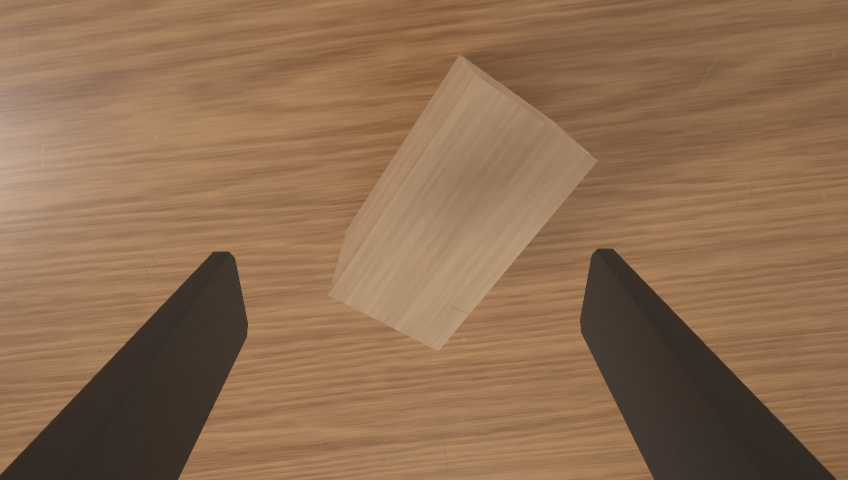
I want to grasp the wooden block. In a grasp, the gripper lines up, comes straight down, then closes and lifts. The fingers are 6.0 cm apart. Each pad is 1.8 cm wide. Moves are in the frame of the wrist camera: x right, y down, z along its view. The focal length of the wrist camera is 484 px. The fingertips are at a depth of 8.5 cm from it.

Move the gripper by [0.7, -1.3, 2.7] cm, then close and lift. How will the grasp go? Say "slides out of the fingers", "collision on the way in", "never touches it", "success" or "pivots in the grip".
success
